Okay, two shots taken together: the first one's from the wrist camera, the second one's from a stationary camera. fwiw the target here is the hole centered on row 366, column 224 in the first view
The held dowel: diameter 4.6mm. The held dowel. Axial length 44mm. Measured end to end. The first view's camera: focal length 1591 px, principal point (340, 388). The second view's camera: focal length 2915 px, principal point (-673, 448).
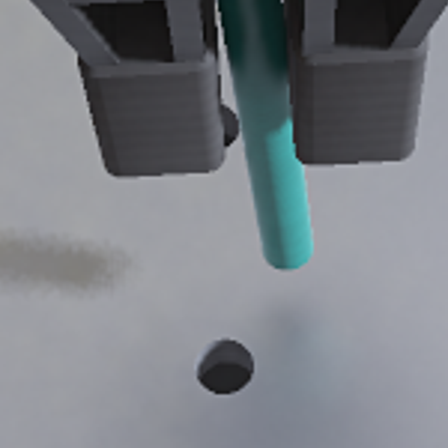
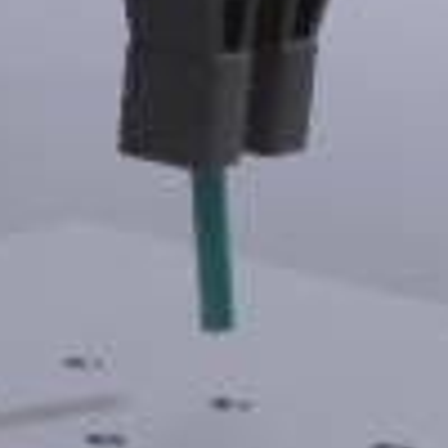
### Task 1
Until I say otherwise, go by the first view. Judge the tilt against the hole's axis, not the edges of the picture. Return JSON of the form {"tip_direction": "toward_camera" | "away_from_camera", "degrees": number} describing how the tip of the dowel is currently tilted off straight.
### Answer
{"tip_direction": "toward_camera", "degrees": 7}

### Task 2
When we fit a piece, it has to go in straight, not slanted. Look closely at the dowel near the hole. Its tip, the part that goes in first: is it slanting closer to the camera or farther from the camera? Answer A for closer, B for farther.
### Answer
A

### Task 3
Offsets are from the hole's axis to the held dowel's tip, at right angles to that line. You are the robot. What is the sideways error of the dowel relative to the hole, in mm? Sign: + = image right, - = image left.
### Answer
+7 mm

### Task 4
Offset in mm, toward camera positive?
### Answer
-8 mm

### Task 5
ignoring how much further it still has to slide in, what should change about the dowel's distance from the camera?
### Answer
make it closer

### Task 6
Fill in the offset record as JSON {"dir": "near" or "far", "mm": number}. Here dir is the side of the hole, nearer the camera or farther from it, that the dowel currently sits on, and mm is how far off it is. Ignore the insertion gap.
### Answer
{"dir": "far", "mm": 8}

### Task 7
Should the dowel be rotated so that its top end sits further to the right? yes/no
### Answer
yes

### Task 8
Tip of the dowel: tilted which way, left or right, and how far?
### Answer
4° to the right

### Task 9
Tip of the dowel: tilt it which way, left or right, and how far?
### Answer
4° to the left
